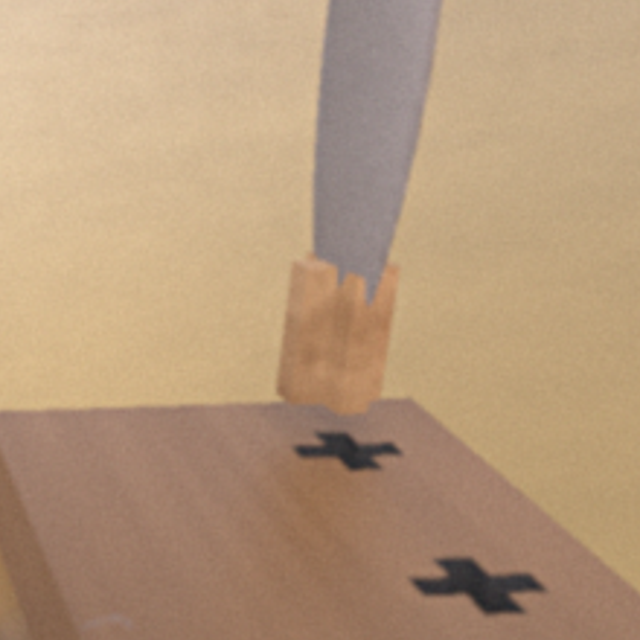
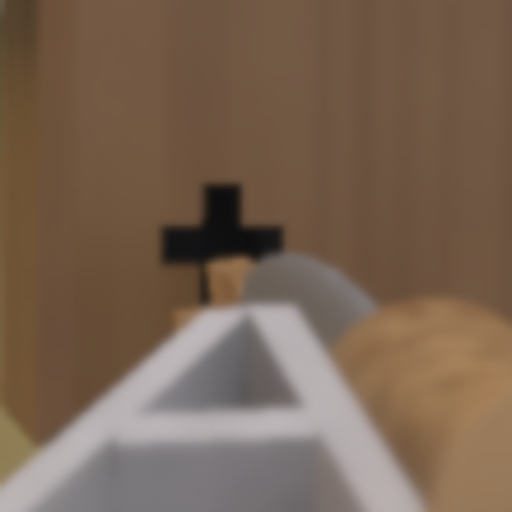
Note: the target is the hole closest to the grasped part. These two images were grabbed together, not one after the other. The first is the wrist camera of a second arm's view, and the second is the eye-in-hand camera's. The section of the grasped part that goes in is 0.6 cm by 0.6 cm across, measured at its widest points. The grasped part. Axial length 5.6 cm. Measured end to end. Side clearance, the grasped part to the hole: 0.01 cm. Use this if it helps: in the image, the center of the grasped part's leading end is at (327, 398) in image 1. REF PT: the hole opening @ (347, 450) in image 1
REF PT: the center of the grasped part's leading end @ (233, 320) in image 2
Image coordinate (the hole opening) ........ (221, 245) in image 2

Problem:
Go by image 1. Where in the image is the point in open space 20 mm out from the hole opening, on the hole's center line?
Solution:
(383, 107)
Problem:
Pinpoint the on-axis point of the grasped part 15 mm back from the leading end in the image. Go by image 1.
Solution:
(362, 149)
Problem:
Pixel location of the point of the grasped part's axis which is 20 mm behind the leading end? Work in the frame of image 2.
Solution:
(320, 380)
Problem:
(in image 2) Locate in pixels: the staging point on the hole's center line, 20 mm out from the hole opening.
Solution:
(323, 290)
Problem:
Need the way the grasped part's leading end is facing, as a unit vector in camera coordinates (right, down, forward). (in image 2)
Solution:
[-0.01, -0.02, 1.00]
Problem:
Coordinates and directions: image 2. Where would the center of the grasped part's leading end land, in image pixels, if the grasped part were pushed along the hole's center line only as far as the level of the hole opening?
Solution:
(224, 315)
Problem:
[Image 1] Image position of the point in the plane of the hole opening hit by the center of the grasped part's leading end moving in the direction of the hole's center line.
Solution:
(324, 429)
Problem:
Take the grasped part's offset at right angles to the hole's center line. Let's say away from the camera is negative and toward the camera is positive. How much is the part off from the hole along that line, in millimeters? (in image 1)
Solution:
-3.2 mm
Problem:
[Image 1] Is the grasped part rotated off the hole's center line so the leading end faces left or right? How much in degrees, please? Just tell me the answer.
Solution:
2° left
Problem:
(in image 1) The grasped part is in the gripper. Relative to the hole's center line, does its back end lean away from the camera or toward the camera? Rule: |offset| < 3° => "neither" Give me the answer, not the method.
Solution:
neither
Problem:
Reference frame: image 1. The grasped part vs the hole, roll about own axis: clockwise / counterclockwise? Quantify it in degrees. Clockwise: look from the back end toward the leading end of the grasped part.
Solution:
9° counterclockwise
